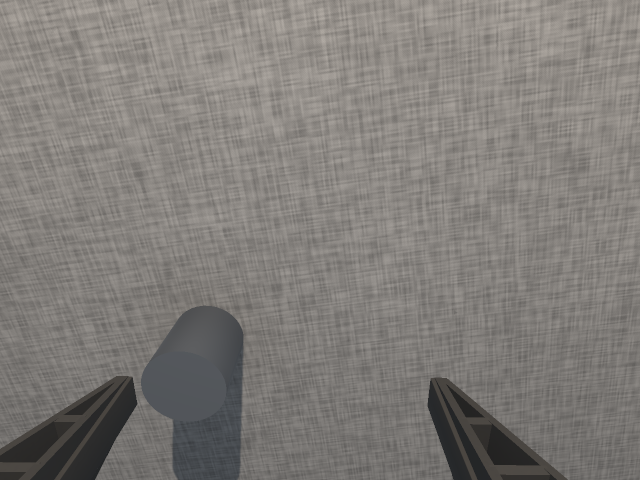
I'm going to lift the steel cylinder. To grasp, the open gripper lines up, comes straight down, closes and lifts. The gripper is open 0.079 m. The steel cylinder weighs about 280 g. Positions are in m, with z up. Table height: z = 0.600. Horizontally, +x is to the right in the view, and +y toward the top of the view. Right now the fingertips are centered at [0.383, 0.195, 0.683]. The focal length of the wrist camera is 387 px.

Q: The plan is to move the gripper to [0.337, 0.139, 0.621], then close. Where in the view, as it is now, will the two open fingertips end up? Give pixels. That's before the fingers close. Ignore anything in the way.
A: [116, 398] and [285, 399]

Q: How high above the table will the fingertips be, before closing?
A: 0.021 m

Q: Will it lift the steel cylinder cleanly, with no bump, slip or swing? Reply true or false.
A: false

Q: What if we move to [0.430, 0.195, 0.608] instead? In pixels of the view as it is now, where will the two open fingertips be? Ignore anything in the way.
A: [315, 276] and [490, 277]
